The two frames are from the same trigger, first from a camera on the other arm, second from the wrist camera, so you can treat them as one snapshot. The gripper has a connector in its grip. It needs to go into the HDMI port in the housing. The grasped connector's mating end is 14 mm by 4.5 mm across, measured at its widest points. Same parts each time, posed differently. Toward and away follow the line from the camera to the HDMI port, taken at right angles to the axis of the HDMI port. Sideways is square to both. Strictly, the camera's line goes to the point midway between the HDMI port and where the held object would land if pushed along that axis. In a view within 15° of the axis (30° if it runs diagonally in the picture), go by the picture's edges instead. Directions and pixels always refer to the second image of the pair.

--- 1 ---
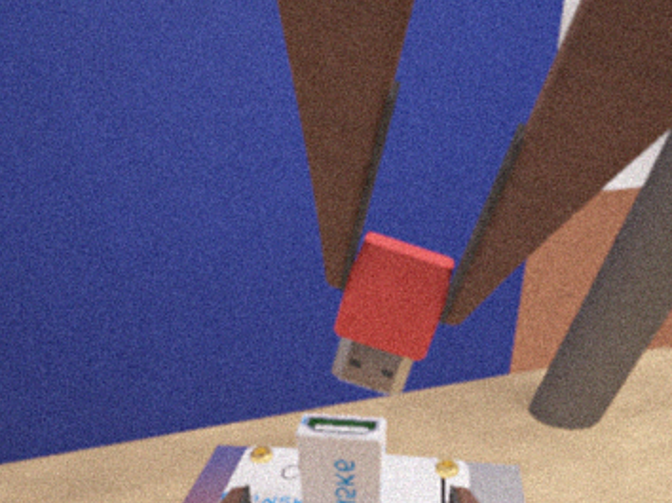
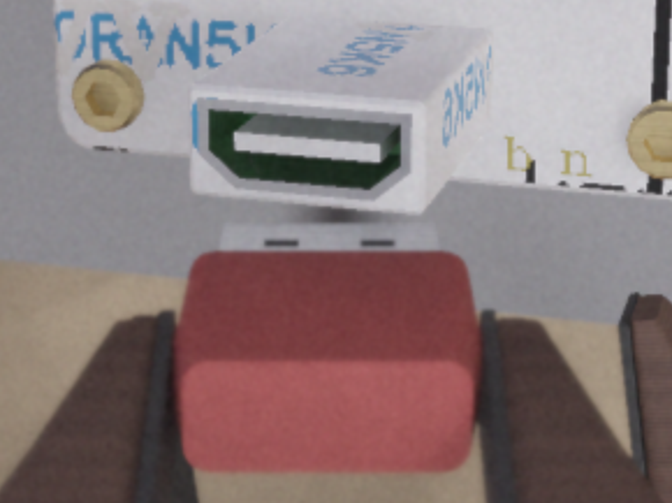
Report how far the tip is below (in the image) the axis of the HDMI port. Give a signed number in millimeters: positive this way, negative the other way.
+3
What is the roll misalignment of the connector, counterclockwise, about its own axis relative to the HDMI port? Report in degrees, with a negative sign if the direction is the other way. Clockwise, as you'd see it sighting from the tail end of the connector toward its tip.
0
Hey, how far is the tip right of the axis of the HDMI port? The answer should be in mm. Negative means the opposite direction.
+6
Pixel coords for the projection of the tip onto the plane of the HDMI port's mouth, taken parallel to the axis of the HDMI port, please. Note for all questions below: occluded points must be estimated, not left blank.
[378, 198]

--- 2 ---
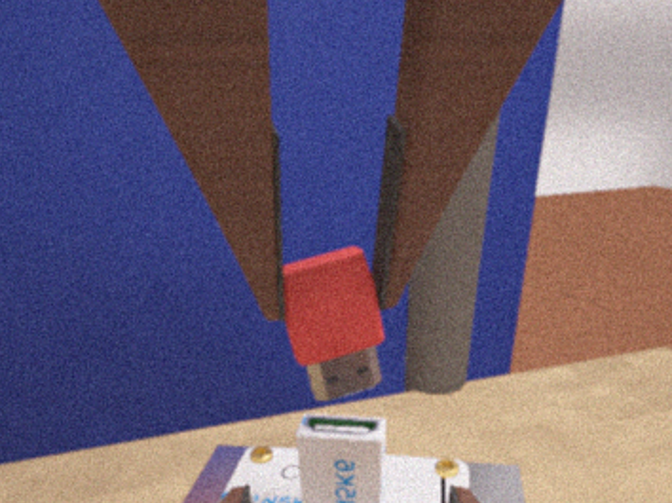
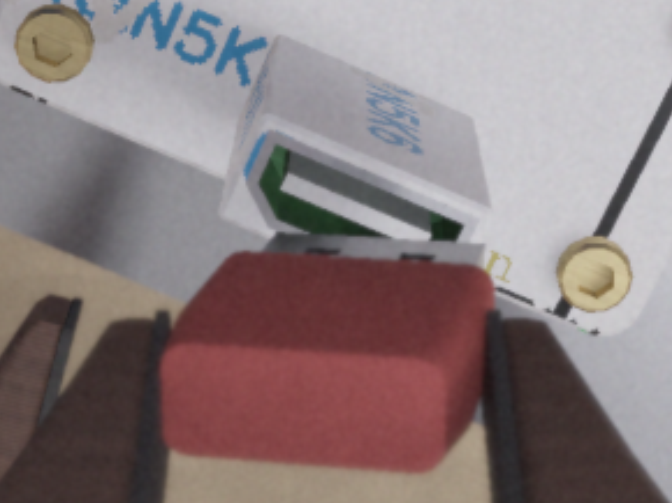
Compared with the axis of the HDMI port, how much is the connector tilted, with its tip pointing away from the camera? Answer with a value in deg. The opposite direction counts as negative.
+4
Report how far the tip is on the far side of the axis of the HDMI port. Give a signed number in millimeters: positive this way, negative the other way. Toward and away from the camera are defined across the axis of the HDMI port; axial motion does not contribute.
+1
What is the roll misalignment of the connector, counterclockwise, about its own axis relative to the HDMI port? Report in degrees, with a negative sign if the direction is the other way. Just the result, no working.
+24
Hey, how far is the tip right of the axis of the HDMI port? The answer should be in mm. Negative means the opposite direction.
+2
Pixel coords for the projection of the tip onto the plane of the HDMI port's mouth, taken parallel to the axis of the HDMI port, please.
[378, 225]

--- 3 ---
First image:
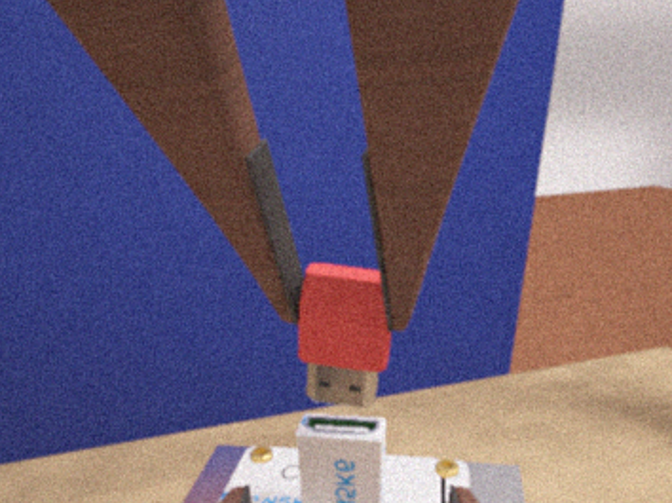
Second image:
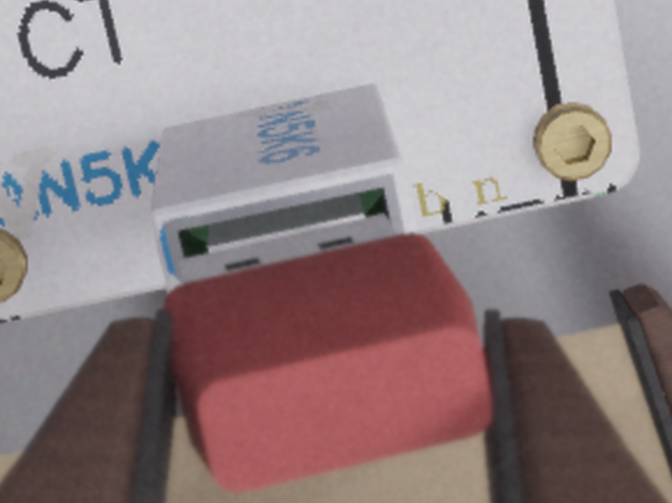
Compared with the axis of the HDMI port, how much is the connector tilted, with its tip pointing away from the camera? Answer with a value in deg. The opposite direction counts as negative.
+1
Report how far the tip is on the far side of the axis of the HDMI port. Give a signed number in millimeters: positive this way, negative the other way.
0
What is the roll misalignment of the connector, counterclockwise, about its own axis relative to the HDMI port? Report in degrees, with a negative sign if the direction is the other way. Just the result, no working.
-1
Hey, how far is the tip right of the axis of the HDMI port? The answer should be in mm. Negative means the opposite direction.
0
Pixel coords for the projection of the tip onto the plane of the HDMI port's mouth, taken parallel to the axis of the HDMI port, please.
[285, 239]

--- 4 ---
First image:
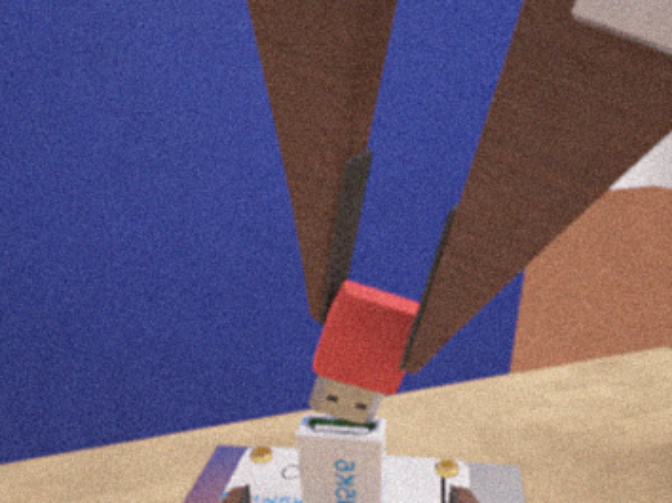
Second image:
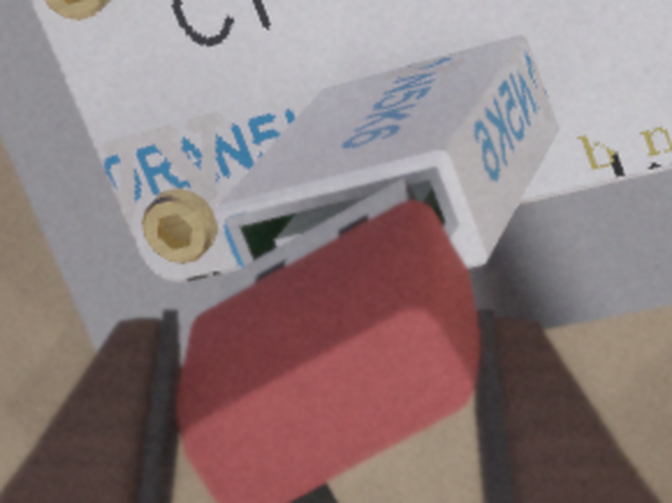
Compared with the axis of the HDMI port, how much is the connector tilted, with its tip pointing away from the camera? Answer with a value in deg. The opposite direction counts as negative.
+16
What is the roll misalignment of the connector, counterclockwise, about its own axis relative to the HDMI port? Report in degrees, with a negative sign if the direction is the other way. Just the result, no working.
+10
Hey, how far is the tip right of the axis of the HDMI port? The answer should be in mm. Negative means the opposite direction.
0
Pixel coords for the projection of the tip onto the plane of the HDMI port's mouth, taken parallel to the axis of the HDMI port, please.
[343, 236]

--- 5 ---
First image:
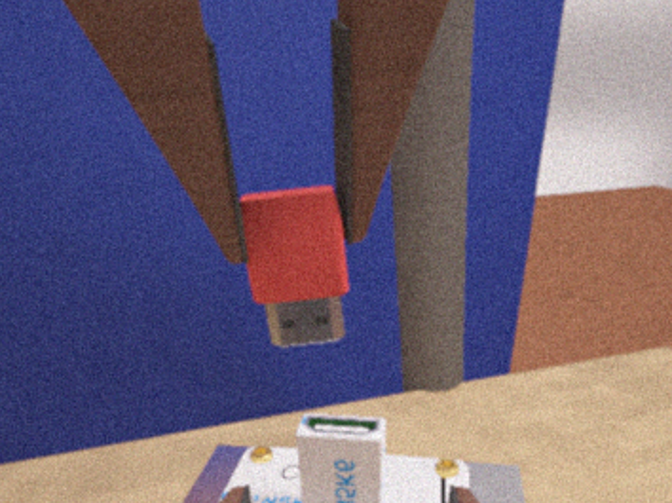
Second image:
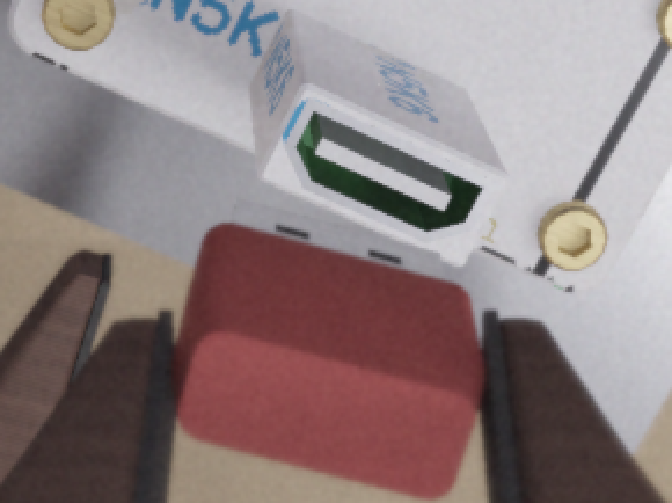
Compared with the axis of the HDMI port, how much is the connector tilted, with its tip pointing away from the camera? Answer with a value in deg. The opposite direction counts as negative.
+3
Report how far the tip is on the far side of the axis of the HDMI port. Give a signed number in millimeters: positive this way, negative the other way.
-3
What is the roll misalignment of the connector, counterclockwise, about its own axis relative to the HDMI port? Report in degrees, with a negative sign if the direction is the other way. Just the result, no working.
+10
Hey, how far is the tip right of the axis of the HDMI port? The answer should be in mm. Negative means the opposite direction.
-5
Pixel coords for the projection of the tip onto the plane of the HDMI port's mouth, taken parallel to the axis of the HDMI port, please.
[311, 160]
